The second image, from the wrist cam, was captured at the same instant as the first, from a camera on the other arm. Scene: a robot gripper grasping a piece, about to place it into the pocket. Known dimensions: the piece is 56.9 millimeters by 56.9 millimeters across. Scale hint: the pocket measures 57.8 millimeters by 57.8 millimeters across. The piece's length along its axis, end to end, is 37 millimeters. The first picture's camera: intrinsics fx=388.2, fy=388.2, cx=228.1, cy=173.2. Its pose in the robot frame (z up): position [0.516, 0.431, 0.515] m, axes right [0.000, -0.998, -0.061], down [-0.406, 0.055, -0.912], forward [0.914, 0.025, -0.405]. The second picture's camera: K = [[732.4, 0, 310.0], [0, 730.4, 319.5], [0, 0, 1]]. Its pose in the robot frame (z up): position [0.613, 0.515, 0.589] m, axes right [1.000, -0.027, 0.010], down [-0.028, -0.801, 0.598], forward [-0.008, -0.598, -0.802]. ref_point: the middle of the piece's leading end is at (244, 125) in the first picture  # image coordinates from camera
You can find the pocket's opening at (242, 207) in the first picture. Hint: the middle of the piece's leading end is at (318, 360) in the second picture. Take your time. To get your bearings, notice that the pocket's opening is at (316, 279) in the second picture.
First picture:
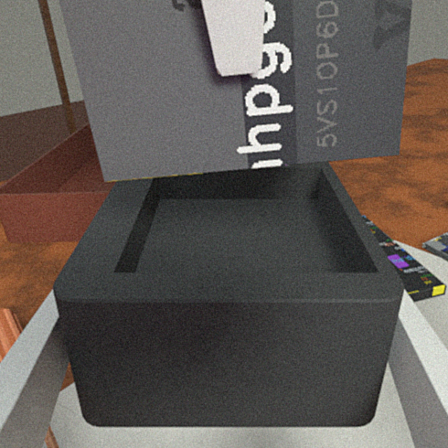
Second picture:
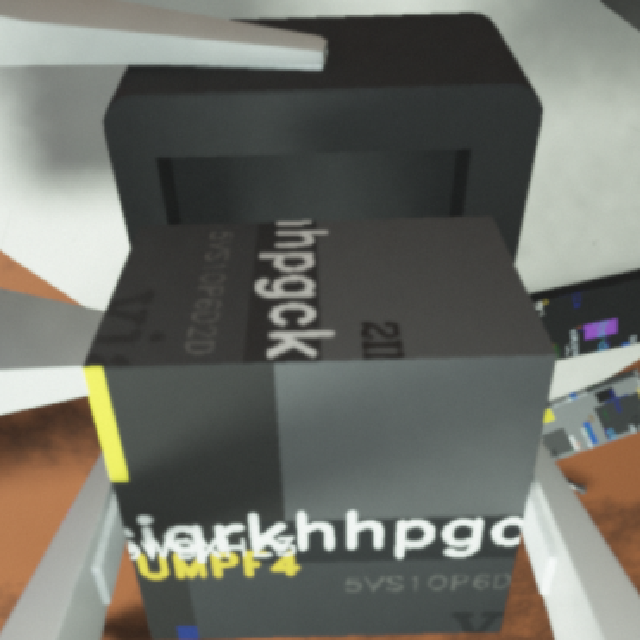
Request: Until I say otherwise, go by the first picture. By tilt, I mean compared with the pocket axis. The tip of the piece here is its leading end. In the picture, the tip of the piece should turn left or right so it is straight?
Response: left
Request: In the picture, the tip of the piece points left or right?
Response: right
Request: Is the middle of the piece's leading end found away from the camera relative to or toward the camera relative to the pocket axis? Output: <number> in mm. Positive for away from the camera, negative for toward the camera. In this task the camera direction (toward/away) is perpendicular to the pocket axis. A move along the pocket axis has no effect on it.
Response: 0.0
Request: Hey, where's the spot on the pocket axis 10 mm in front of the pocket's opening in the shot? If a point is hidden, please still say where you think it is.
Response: (242, 175)
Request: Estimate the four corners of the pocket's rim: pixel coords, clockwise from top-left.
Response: (157, 167), (321, 167), (379, 272), (113, 272)
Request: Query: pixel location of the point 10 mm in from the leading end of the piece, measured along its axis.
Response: (241, 87)
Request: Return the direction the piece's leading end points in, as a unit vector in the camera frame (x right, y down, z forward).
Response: [0.10, 0.91, 0.40]
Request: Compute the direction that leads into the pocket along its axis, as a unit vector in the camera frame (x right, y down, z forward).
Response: [0.00, 0.91, 0.41]
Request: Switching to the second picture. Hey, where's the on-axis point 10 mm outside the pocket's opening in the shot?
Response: (317, 309)
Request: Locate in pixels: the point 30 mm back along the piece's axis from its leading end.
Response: (322, 482)
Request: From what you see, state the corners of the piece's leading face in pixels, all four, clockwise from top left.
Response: (139, 225), (491, 215), (460, 466), (183, 472)
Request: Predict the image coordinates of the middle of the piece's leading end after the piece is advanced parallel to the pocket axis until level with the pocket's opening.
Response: (316, 280)
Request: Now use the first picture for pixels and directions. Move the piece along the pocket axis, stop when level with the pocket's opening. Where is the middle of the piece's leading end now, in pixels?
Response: (242, 207)
